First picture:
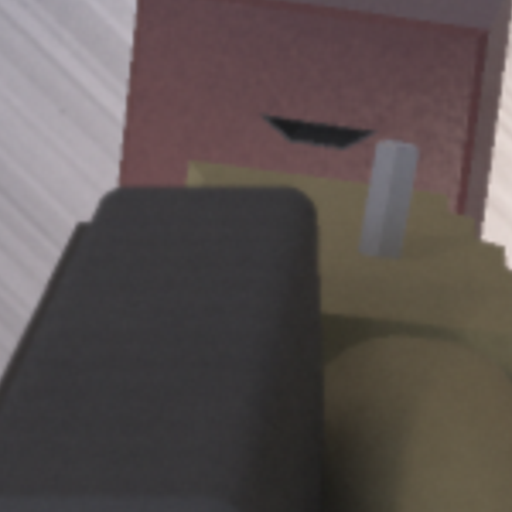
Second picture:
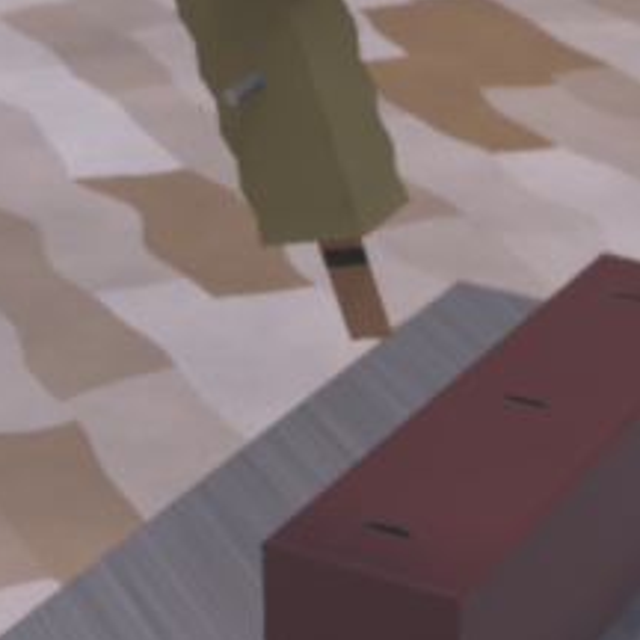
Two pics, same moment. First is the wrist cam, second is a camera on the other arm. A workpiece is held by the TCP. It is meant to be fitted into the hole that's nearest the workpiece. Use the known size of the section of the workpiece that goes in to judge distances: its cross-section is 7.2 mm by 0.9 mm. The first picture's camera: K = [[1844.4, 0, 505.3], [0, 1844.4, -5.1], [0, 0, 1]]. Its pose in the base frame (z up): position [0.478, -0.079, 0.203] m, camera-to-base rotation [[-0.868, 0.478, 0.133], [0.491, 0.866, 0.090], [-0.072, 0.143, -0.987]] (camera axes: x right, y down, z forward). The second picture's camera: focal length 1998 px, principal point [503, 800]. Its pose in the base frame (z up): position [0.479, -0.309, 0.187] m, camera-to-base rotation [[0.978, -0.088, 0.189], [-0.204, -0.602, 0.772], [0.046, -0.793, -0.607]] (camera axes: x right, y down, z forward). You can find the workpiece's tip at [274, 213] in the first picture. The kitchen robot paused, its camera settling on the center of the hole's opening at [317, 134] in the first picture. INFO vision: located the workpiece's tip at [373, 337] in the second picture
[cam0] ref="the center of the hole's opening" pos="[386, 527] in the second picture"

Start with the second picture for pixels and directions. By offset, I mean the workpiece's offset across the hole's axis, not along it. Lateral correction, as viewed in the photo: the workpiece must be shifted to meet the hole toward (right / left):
Right
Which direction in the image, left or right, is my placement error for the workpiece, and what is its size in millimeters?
Left, 1.9 mm
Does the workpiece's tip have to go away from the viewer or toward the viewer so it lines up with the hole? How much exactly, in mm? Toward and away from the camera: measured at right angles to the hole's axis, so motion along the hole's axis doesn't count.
toward, 0.2 mm
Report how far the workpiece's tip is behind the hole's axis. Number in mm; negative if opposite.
0.2
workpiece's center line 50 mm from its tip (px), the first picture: [409, 435]
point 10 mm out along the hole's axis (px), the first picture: [296, 160]
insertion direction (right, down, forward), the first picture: [0.07, -0.14, 0.99]
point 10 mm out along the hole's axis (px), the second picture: [386, 464]
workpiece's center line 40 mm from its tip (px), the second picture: [274, 39]
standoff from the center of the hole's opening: 28.9 mm
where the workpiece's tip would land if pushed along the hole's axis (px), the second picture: [372, 526]
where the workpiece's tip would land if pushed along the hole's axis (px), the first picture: [338, 129]
